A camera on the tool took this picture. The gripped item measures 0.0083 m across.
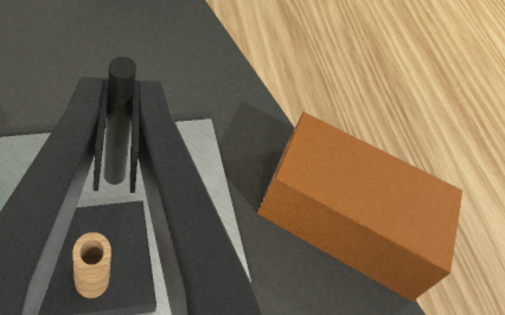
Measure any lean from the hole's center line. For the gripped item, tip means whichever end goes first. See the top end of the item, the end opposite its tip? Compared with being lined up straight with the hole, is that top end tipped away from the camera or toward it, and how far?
Away from the camera, 3 degrees.

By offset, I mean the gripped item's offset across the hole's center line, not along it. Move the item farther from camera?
No

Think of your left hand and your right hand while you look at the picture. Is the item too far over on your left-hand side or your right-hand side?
It's too far over on the right-hand side.

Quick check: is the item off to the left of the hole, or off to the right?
It's off to the right.

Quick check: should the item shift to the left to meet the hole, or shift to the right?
It should shift to the left.
